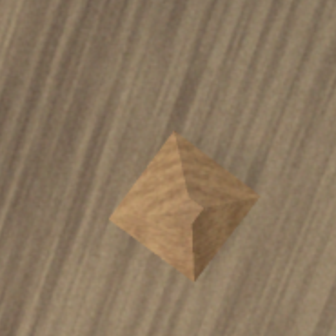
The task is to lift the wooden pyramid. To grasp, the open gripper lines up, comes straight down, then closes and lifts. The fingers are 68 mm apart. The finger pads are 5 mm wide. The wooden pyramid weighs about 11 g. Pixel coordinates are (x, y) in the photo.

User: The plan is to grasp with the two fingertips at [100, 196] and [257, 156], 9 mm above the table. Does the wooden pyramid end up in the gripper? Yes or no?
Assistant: No
